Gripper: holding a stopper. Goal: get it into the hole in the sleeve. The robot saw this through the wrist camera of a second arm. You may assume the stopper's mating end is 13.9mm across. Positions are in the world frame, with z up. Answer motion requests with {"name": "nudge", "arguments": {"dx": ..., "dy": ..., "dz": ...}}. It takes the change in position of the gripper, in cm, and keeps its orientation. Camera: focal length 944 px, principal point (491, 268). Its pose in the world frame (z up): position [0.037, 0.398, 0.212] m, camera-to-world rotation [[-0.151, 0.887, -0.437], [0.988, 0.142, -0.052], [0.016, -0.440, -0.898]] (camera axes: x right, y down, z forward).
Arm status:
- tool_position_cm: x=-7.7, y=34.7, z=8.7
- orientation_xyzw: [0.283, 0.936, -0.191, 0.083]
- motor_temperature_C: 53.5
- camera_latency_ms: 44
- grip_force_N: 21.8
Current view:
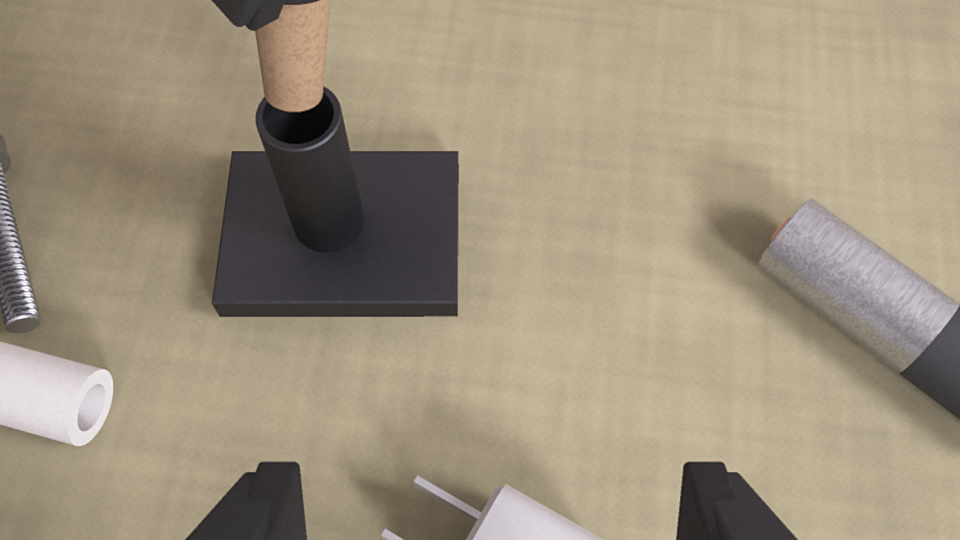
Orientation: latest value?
[0.283, 0.936, -0.191, 0.083]

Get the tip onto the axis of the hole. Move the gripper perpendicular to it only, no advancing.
{"name": "nudge", "arguments": {"dx": 0.1, "dy": 0.0, "dz": 0.0}}
